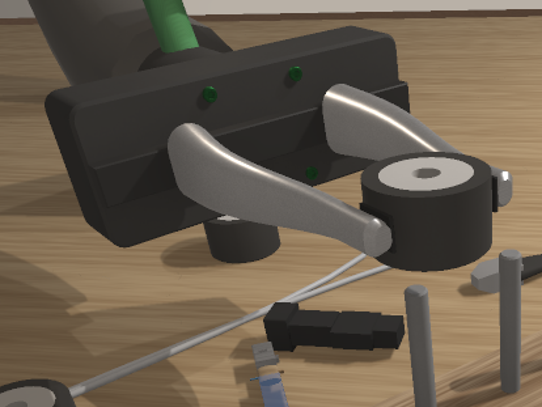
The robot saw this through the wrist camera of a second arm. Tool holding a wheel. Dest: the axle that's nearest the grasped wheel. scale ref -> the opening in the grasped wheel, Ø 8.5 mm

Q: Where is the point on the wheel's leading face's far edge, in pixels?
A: (427, 221)
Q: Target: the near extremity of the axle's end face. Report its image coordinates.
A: (416, 293)
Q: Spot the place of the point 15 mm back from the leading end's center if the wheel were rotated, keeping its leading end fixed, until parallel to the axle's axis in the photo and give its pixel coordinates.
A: (426, 196)
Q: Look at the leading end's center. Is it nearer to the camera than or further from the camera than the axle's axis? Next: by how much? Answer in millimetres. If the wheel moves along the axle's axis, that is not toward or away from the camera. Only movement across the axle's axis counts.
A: nearer, 6.6 mm
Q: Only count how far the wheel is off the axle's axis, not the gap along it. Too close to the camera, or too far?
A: Too close.
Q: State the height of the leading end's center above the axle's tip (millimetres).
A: 17.4 mm
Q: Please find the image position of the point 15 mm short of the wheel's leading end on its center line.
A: (427, 196)
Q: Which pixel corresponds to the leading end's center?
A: (430, 245)
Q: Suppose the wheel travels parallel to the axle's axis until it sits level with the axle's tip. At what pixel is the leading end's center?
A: (434, 297)
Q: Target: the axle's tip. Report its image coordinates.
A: (415, 289)
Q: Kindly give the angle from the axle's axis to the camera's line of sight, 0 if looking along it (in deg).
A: 62.7°
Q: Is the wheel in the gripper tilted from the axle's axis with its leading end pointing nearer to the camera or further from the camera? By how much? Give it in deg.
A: nearer, 0.8°
